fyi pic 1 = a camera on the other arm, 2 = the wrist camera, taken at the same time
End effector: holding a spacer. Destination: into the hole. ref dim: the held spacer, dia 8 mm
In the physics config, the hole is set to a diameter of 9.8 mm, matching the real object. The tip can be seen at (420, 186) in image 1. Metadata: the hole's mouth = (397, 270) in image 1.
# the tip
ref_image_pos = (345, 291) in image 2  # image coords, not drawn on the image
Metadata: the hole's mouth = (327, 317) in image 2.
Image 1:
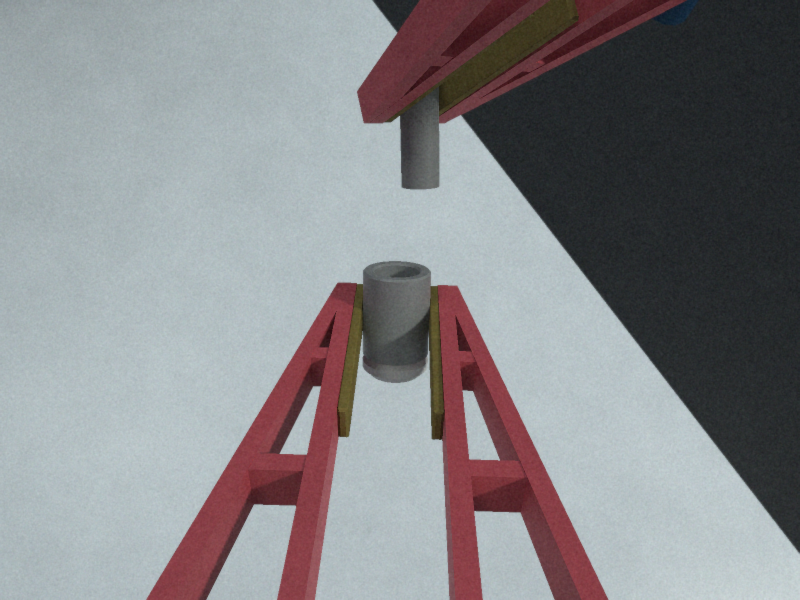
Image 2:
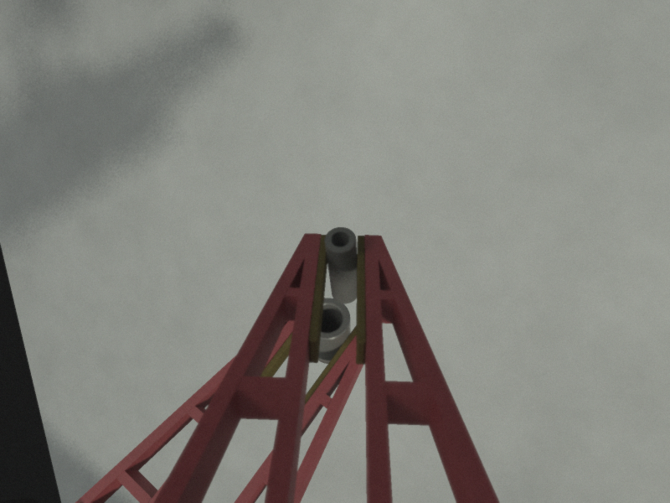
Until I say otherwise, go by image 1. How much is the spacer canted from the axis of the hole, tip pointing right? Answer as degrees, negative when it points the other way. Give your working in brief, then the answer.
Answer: Tip at (420, 186)
10 mm back along its center line: (419, 137)
If it were straight, that would be at (422, 137)
The difference has a component of 2.2 px left
At about 4.86 px/mm, that's 2.2 / 4.86 = 0.5 mm
Its back end leans asin(0.5 / 10) = 3° that way, so its tip points right
Final answer: +3
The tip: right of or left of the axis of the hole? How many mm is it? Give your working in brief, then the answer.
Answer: Tip at (420, 186), hole at (397, 270)
Gap along the axis ≈ 17.3 mm
Pushed straight in, it lands at (418, 265)
Its miss has a component of 20.9 px right
Scale that way ≈ 4.61 px/mm
Offset = 20.9 / 4.61 = 4.5 mm
Final answer: right, 4.5 mm
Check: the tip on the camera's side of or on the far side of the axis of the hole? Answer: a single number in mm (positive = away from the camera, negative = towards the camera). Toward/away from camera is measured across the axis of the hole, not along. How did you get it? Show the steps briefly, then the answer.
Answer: Image 1: tip at (420, 186), hole at (397, 270)
Image 2: tip at (345, 291), hole at (327, 317)
Let g be the gap along the axis, d the offset away from image 1's camera, and s the offset to the right in image 1
s ≈ 4.5 mm
In image 1 it looks 17.7 mm out along the axis: 0.96 g + 0.29 d - 0.01 s = 17.7
In image 2 it looks 6.0 mm across the axis (right is positive): 0.7 d + 0.72 s = 6.0
Solving: g = 17.3 mm, d = 3.9 mm
Final answer: +3.9
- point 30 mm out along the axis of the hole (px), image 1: (399, 125)
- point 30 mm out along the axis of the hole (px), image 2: (322, 271)
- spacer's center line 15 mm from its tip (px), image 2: (342, 264)
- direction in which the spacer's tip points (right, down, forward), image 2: [0.06, 0.56, 0.82]
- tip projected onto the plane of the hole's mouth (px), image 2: (346, 316)
